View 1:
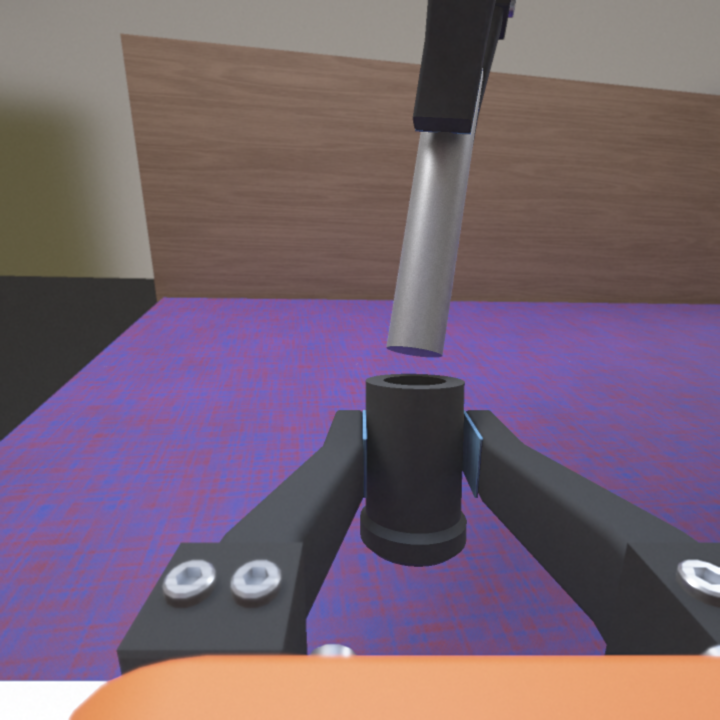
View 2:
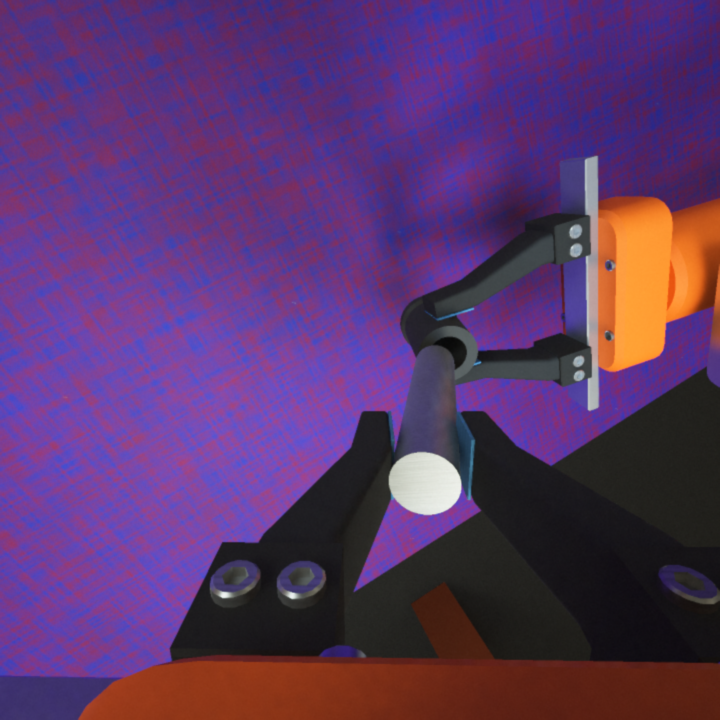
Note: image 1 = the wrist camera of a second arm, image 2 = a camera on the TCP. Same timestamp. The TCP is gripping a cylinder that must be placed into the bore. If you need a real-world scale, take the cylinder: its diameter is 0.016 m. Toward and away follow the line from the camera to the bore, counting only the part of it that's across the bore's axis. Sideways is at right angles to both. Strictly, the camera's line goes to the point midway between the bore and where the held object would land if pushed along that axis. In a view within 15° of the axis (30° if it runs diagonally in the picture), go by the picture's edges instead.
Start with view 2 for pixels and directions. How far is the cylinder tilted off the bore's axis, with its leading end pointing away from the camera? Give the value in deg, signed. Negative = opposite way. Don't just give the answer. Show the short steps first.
Leading end at (434, 363)
50 mm back along its center line: (430, 414)
If it were straight, that would be at (469, 431)
The difference has a component of 29.5 px closer to the camera
At about 2.71 px/mm, that's 29.5 / 2.71 = 10.9 mm
Its back end leans asin(10.9 / 50) = 13° that way, so its leading end points farther from the camera
=> 13
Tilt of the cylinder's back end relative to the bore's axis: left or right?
left
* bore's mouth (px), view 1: (414, 380)
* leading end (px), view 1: (414, 352)
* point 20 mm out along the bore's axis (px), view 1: (415, 305)
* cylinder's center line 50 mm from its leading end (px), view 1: (439, 187)
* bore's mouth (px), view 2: (447, 354)
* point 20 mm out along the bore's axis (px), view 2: (460, 375)
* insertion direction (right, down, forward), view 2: [-0.05, -0.41, 0.91]
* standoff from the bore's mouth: 7.0 mm
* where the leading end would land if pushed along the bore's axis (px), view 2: (431, 357)
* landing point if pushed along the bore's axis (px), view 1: (413, 376)
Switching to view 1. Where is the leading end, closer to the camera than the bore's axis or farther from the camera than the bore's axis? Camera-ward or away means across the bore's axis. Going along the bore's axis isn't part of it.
farther
